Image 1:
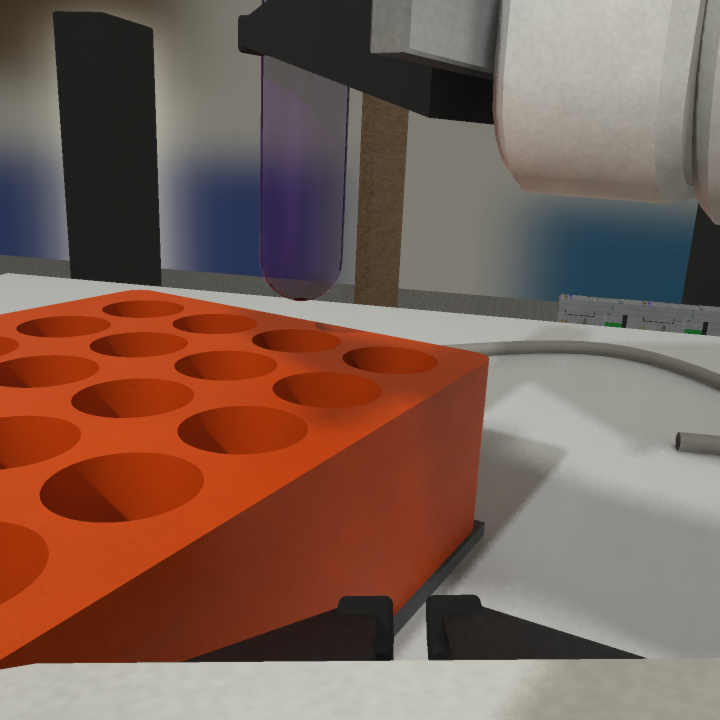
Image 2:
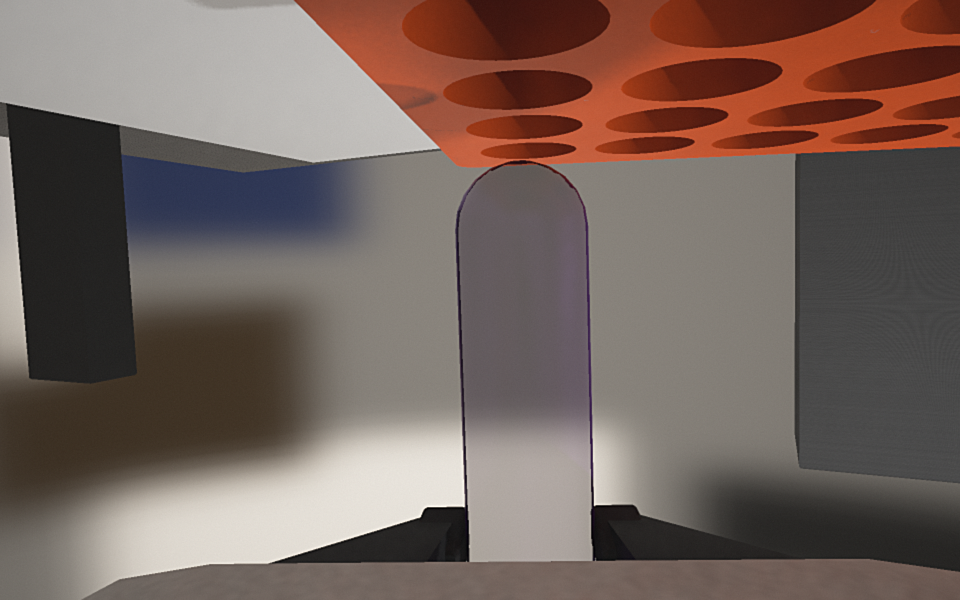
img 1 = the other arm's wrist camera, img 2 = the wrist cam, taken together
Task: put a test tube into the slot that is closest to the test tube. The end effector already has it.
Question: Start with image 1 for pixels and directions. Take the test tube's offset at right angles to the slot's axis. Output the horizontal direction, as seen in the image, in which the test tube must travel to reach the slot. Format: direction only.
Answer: left
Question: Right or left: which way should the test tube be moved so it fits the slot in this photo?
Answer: left
